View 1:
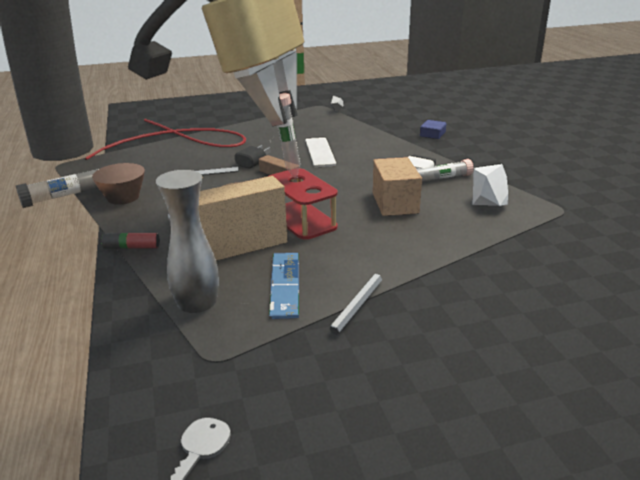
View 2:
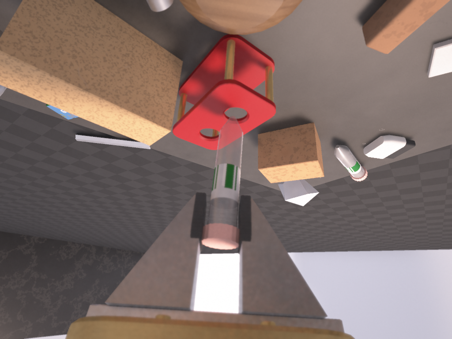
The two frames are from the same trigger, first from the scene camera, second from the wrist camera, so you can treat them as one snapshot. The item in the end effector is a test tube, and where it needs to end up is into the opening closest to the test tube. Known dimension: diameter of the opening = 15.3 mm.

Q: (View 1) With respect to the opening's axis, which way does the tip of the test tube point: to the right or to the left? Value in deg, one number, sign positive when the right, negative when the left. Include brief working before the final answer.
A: Tip at (295, 177)
50 mm back along its center line: (285, 129)
If it were straight, that would be at (293, 128)
The difference has a component of 7.4 px to the left
At about 1.07 px/mm, that's 7.4 / 1.07 = 6.9 mm
Its back end leans asin(6.9 / 50) = 8° that way, so its tip points to the right
=> +8

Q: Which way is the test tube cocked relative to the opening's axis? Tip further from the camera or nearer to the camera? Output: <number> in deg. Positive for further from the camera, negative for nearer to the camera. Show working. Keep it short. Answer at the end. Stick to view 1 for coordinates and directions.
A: If it were straight, the test tube would be seen about 66° from end-on
It's seen about 68° from end-on
Its back end leans 68 - 66 = 2° further from the camera, so its tip points nearer to the camera
=> -2
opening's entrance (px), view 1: (296, 178)
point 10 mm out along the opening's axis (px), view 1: (295, 169)
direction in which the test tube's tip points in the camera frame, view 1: [0.16, 0.86, 0.48]
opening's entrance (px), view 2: (235, 116)
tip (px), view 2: (232, 118)
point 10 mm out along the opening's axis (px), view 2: (235, 129)
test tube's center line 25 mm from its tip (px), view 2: (229, 149)
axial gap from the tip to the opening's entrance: 1.7 mm
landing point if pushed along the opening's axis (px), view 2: (233, 115)
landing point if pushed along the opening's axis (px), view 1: (295, 179)

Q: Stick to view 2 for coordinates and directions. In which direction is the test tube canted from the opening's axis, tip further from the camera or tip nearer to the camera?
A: further

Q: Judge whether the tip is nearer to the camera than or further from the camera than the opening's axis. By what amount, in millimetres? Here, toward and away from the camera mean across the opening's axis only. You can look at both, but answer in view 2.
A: nearer, 0.2 mm

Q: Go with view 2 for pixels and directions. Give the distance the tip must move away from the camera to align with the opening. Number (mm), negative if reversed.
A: +0.2
